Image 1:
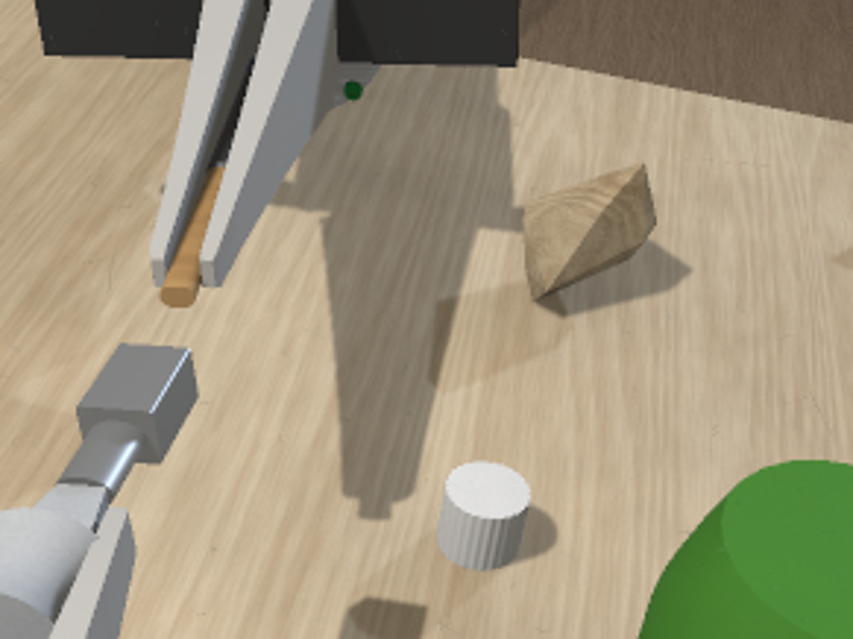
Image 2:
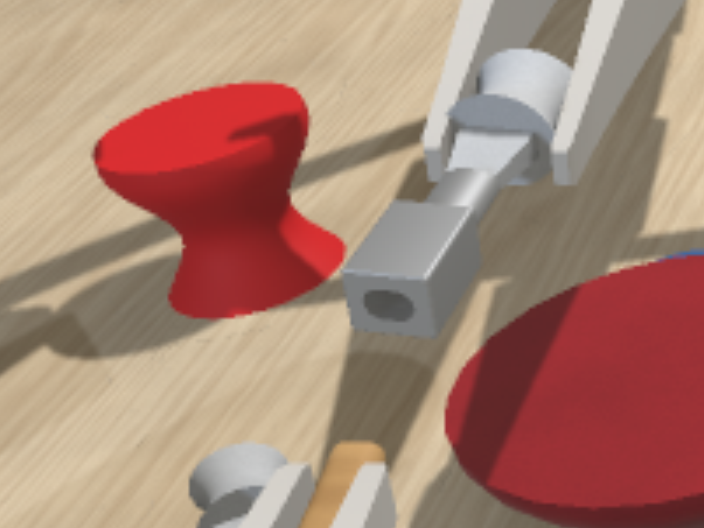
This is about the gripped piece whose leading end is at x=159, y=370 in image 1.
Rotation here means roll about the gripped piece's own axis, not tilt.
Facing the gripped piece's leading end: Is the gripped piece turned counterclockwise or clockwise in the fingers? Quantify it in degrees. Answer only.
0.0°
